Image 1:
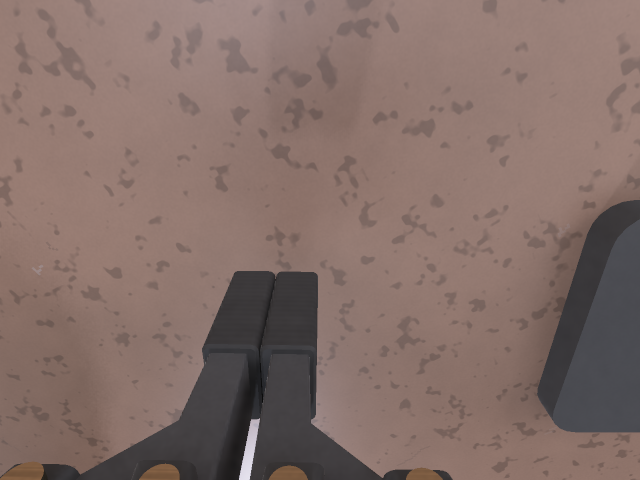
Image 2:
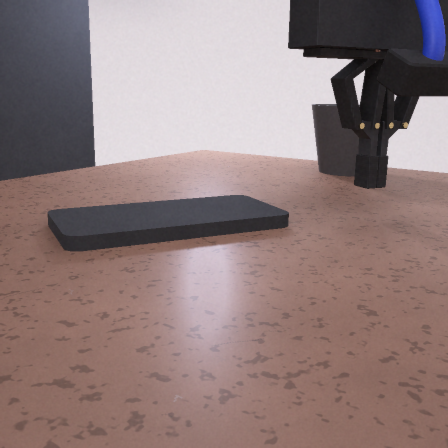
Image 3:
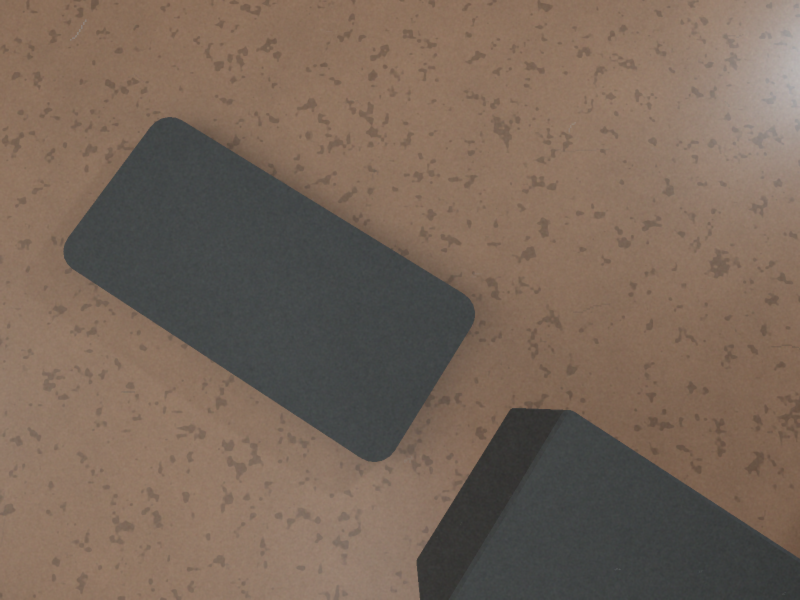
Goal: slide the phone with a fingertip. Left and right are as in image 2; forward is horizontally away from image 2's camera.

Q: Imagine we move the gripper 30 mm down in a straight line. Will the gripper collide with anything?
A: Yes.
